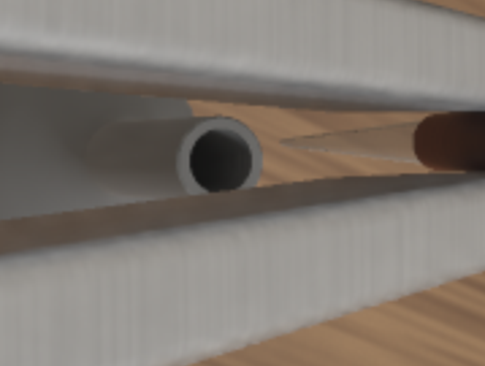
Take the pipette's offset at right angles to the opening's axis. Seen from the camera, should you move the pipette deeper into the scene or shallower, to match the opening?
Shallower
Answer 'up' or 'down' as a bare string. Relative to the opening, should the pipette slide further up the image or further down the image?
down
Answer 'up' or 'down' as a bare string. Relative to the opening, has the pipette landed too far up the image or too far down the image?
up
